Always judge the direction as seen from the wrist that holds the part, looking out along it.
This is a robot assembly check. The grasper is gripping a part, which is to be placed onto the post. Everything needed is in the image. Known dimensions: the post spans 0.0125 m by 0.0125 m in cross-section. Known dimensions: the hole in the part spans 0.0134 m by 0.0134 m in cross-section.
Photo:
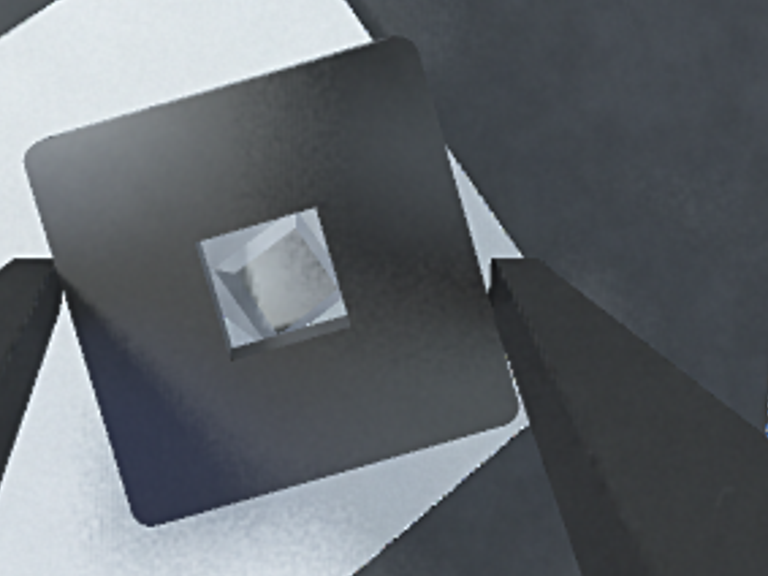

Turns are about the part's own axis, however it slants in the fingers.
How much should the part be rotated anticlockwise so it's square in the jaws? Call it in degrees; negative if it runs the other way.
-16.4
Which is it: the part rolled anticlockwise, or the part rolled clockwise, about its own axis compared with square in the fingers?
Anticlockwise
